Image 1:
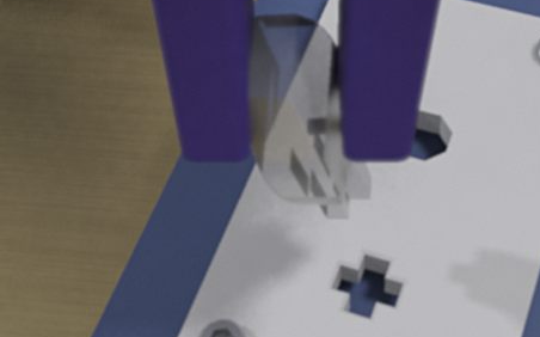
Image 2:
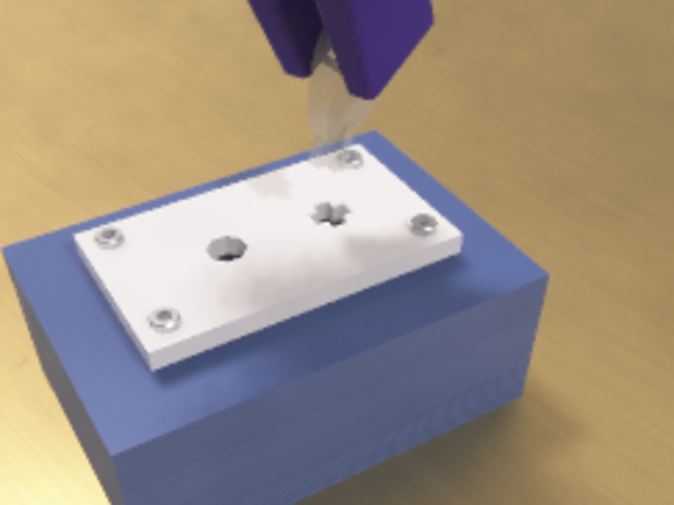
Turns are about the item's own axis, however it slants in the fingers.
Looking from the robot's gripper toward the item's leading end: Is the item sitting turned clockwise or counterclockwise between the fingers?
clockwise
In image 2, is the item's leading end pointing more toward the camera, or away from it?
away
